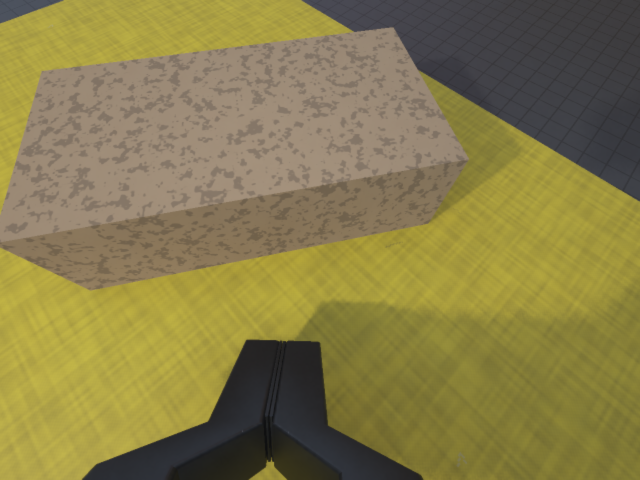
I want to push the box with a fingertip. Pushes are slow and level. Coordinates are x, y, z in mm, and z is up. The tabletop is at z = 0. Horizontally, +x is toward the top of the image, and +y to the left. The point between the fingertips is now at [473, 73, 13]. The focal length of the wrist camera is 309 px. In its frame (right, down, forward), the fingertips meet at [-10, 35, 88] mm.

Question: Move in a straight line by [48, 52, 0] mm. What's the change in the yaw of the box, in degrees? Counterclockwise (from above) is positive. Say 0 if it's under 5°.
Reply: -20
